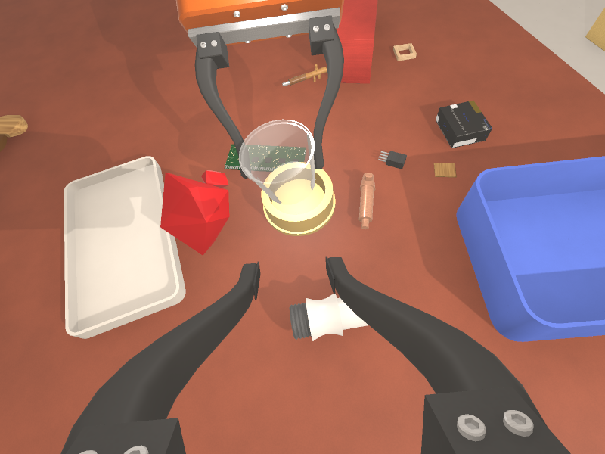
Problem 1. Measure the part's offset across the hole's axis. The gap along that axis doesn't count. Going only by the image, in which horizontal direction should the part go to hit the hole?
Rightward
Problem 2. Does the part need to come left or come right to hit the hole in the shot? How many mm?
Right, 4.0 mm
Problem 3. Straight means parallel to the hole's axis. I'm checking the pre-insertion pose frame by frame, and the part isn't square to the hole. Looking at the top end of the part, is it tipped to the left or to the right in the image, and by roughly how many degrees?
To the left, about 7°
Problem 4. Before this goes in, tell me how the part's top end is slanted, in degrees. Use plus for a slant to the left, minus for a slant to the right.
+7°
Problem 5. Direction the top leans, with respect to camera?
Toward the camera.
